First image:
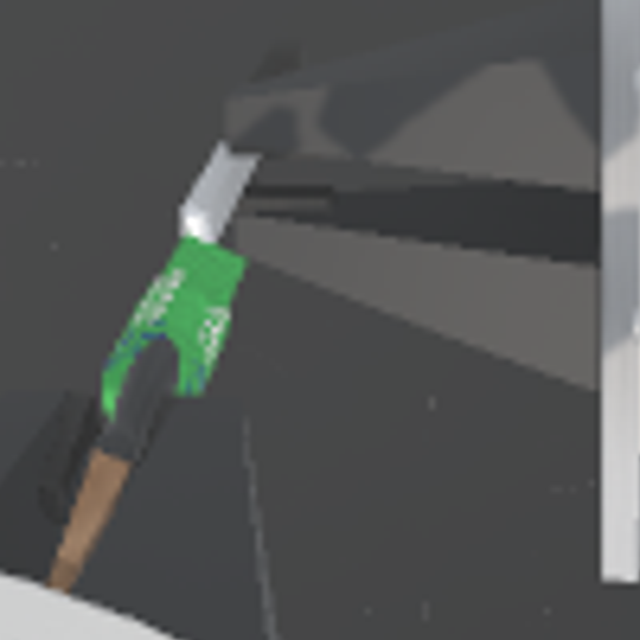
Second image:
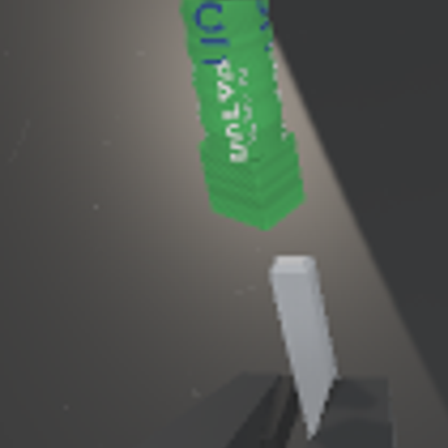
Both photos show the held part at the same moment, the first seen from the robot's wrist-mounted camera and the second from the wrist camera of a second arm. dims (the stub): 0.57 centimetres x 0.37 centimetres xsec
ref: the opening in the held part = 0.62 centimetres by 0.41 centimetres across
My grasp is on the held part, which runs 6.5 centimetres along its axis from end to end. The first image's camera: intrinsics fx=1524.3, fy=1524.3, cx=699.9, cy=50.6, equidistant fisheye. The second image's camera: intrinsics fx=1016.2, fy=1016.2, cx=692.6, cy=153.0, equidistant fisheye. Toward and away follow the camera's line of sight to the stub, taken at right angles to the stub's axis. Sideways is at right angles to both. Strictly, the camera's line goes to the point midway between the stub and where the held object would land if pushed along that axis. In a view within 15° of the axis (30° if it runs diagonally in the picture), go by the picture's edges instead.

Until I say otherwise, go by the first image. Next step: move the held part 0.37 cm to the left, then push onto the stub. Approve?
Not yet. Roll the held part 25° anticlockwise, as seen from its rear end. Then make that move, and guide it straight on.
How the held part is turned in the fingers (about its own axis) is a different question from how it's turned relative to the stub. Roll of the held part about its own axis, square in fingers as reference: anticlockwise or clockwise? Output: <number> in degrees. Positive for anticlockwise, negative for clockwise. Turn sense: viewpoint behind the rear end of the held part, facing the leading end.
-25
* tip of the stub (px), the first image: (194, 232)
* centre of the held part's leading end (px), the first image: (202, 280)
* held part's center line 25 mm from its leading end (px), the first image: (157, 373)
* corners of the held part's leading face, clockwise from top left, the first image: (185, 231), (247, 259), (219, 327), (158, 300)
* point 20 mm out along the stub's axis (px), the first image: (160, 296)
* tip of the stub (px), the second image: (290, 259)
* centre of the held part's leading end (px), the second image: (258, 206)
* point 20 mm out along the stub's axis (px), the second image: (267, 133)
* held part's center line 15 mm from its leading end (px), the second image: (239, 104)
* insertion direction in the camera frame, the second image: [-0.05, 0.86, 0.50]
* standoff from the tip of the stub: 1.08 cm
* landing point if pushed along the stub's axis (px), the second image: (272, 273)
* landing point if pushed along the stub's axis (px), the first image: (219, 246)
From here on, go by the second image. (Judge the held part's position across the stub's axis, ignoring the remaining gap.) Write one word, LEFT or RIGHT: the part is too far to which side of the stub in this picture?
LEFT
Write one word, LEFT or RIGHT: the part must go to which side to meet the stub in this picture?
RIGHT
